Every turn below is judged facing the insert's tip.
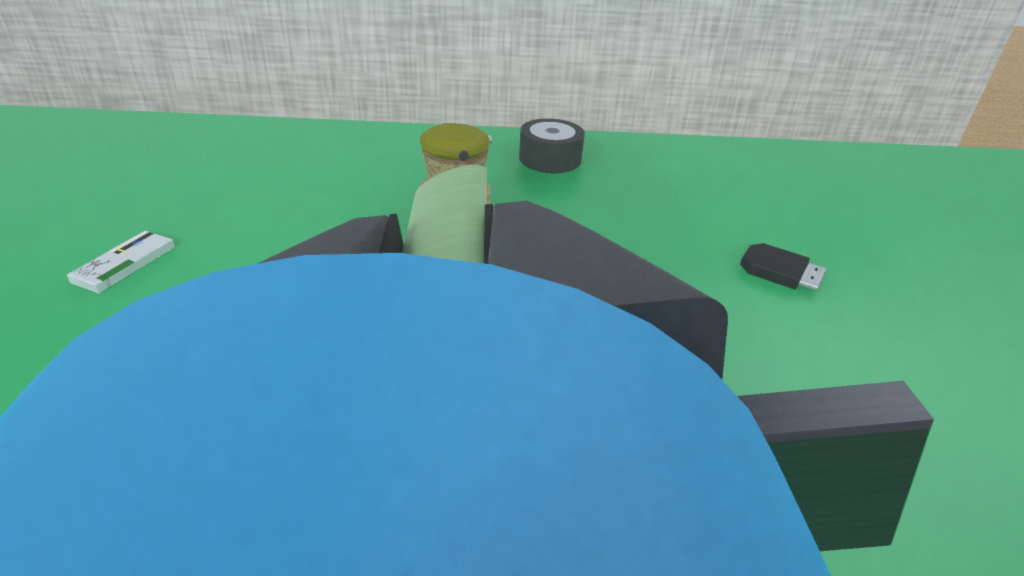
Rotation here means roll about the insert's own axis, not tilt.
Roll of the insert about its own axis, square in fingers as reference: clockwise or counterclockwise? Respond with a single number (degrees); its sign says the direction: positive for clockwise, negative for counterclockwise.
17
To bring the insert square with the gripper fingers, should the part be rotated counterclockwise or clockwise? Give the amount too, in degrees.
17° counterclockwise
